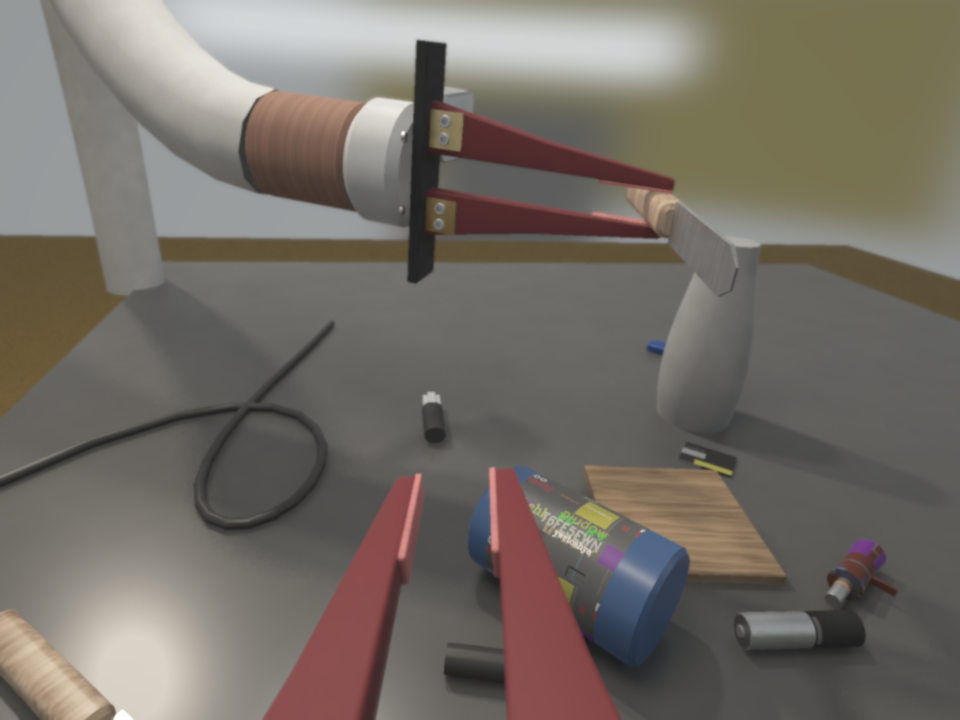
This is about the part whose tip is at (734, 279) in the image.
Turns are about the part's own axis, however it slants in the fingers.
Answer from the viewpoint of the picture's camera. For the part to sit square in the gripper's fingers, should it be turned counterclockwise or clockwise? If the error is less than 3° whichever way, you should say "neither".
neither
